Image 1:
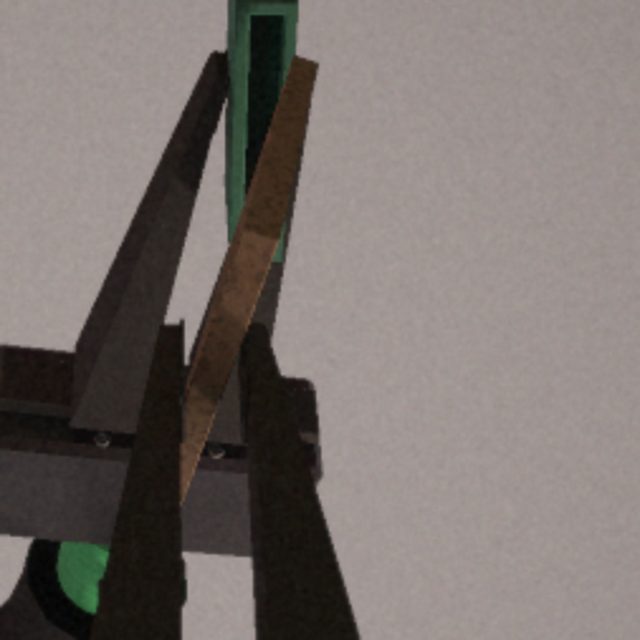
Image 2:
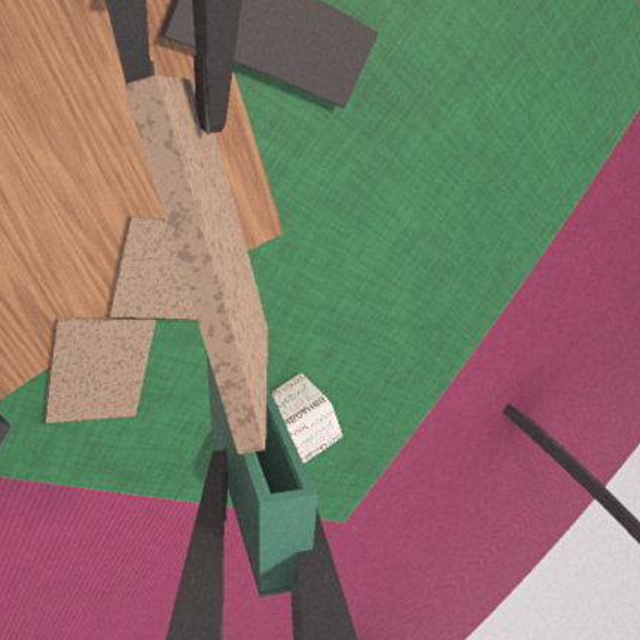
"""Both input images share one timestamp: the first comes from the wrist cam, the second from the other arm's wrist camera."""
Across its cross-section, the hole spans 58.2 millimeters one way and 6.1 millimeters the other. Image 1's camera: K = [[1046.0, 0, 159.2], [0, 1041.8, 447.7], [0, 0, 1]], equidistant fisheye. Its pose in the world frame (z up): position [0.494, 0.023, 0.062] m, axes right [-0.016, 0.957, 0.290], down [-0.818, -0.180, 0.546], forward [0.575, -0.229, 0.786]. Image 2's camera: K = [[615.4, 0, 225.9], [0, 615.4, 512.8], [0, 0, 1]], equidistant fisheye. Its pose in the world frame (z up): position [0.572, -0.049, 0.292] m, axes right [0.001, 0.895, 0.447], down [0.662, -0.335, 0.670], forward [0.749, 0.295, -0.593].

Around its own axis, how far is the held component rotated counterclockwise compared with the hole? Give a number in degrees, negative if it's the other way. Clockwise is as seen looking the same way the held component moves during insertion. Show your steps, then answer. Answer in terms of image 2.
Across its leading end, its midline runs from [244, 382] to [266, 378]
Matched to the hole, that would run from [244, 384] to [266, 377]
So it's rolled about 14° clockwise
=> -14
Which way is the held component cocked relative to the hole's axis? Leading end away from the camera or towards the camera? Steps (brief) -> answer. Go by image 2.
If it were straight, the held component would be seen about 58° from end-on
It's seen about 64° from end-on
Its rear end leans 64 - 58 = 6° away from the camera, so its leading end points towards the camera
=> Towards
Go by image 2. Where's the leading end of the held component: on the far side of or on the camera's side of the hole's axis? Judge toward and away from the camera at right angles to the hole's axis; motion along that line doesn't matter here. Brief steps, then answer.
Image 2: leading end at [255, 380], hole at [252, 407]
Image 1: leading end at [263, 184], hole at [261, 143]
Let g be the gap along the axis, d the offset away from image 2's camera, and s the offset to the right in image 2
s ≈ 0.7 mm
In image 2 it looks 6.0 mm out along the axis: 0.82 g + 0.57 d = 6.0
In image 1 it looks 8.3 mm out along the axis: 0.56 g - 0.78 d + 0.29 s = 8.3
Solving: g = 9.7 mm, d = -3.4 mm
=> Camera's side
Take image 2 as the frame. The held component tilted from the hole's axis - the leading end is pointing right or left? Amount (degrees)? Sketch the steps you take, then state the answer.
Leading end at [255, 380]
50 mm back along its center line: [192, 158]
If it were straight, that would be at [252, 153]
The difference has a component of 60.8 px left
At about 5.43 px/mm, that's 60.8 / 5.43 = 11.2 mm
Its rear end leans asin(11.2 / 50) = 13° that way, so its leading end points right
=> Right, 13 degrees
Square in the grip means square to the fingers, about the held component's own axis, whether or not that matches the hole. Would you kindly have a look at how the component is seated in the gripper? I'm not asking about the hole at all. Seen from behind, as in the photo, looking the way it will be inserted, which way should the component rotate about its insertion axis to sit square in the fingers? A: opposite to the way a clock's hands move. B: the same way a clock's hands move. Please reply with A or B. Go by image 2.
A
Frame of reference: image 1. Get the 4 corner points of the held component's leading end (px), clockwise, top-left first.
[293, 54], [319, 62], [236, 299], [214, 292]
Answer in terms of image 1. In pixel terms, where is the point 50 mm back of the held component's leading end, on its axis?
[223, 329]
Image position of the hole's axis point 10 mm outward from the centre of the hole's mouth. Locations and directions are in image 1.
[265, 171]
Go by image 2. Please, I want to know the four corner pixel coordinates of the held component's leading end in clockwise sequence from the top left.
[248, 333], [267, 329], [265, 450], [238, 455]
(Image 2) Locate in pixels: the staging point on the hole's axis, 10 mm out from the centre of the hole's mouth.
[252, 371]
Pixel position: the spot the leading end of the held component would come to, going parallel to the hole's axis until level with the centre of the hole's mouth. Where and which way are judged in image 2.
[256, 416]
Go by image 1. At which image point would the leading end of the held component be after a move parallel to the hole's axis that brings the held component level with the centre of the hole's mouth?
[260, 157]
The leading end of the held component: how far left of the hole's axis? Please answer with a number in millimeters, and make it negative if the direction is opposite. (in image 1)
+0.6
